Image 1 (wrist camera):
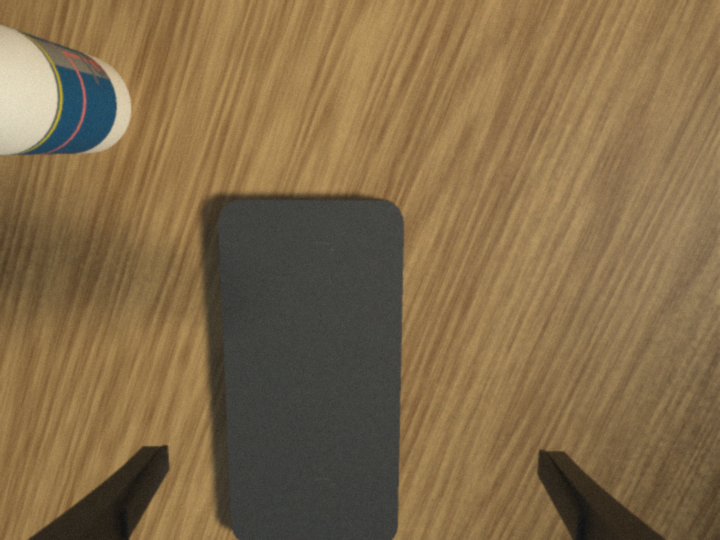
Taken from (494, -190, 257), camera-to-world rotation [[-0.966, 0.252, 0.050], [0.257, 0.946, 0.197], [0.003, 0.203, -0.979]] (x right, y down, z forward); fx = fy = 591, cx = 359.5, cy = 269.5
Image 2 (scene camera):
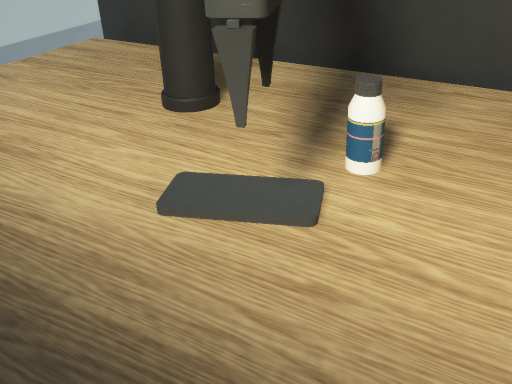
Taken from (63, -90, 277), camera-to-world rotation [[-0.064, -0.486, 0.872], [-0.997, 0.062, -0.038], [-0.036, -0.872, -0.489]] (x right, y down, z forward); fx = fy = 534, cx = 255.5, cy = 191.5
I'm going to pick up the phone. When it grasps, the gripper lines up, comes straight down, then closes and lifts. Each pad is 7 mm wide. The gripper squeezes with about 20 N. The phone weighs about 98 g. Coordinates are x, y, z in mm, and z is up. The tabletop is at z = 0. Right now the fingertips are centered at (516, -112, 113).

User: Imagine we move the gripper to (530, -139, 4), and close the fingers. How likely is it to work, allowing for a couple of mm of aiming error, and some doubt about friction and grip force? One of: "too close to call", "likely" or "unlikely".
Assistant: likely

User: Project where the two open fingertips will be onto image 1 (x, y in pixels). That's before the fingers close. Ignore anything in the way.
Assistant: (196, 283) and (420, 286)

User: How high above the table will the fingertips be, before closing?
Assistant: 4 mm

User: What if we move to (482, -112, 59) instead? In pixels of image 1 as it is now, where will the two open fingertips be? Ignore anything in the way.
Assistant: (310, 355) and (588, 358)

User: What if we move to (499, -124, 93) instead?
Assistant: (233, 371) and (566, 375)

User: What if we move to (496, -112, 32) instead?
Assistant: (282, 340) and (528, 343)

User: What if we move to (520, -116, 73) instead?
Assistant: (192, 385) and (487, 389)

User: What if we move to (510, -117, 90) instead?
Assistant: (207, 400) and (532, 404)

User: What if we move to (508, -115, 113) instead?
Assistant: (195, 440) and (565, 445)
